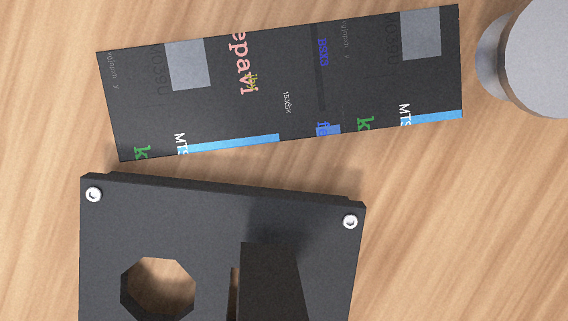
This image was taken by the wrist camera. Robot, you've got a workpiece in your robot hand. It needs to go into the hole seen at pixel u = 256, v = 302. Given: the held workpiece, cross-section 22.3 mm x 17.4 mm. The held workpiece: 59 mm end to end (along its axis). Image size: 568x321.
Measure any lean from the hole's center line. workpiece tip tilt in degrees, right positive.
-5
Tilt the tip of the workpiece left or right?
Right
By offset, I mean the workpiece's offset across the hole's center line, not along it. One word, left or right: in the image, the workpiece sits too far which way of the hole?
right
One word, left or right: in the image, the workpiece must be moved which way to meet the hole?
left
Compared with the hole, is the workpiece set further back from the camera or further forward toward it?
Further forward
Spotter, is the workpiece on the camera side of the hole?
Yes
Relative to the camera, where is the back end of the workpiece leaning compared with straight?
Away from the camera
